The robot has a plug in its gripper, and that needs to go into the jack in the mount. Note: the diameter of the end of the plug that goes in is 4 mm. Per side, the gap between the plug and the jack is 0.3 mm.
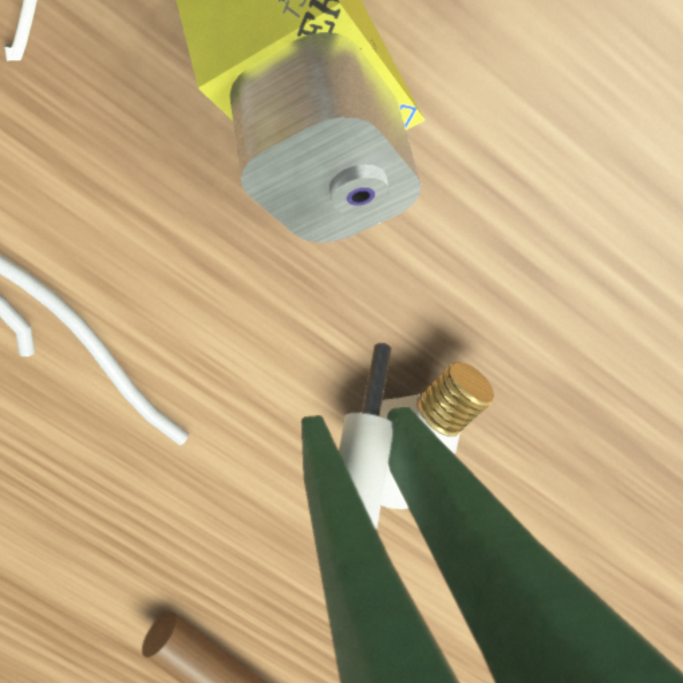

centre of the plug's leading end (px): (383, 344)
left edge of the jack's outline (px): (351, 198)
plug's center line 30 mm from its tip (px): (359, 474)
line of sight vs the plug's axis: 70°
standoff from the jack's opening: 3.80 cm
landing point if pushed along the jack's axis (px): (354, 210)
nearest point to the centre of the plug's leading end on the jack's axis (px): (391, 332)

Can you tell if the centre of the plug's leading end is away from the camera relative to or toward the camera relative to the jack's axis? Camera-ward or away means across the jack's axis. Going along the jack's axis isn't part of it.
away

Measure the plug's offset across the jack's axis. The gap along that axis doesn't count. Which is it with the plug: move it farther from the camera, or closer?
Move it closer to the camera, 5.0 mm.

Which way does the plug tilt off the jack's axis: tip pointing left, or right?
right

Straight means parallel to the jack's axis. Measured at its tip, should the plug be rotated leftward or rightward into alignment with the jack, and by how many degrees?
Leftward, 21°

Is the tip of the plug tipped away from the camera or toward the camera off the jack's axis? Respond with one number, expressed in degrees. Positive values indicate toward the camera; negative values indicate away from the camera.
+5

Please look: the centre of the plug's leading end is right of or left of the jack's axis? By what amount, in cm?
left, 0.23 cm

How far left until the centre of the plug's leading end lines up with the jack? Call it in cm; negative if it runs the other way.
-0.23
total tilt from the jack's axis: 21°
